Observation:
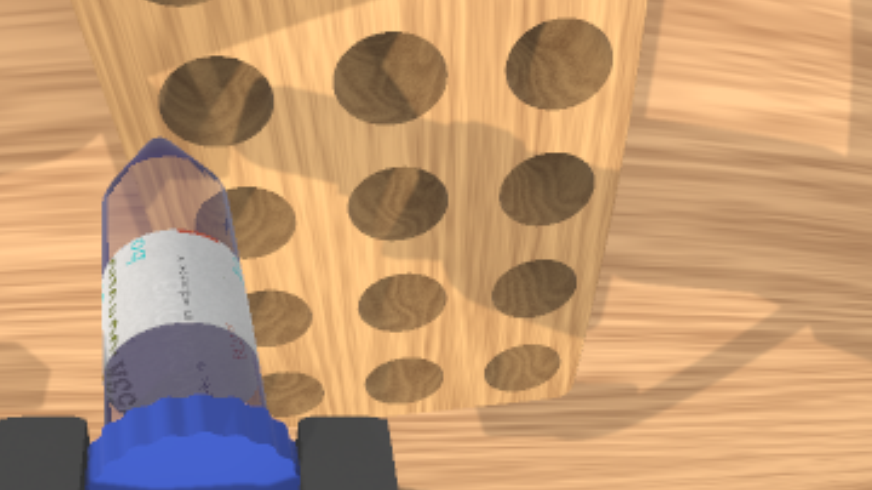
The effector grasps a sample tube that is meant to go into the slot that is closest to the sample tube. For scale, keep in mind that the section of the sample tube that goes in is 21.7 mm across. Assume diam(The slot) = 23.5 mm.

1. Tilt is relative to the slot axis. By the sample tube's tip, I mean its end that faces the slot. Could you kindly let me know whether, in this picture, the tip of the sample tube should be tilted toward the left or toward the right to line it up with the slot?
The tip should be tilted toward the right.

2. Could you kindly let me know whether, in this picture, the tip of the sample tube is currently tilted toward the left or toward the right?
The tip is tilted toward the left.

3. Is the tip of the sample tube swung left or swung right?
It's swung left.

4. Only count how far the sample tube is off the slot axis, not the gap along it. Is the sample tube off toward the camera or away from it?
toward

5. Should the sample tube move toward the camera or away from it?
away

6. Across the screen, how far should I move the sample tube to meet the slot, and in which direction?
11.0 mm to the right

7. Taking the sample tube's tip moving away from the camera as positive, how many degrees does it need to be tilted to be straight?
-7.4°

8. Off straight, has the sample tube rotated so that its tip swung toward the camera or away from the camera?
Away from the camera
